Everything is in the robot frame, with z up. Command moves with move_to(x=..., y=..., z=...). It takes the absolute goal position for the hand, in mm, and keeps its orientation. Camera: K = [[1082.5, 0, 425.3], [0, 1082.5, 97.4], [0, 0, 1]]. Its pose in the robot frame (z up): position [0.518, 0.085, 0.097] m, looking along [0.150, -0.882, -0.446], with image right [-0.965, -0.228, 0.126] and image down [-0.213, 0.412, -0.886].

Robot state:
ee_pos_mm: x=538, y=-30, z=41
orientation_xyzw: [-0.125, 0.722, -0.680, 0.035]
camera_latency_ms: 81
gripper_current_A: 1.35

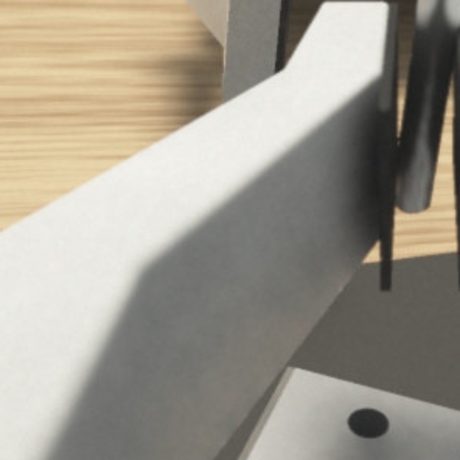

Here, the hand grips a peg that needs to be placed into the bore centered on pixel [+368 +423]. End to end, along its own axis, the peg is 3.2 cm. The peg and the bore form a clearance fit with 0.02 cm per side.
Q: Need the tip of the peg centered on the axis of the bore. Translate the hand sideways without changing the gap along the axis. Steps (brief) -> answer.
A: Now at x=538, y=-30, z=41
Move by x=0, y=8, z=0
x: 538 + 0 = 538
y: -30 + 8 = -22
z: 41 + 0 = 41
So: move_to(x=538, y=-22, z=41)
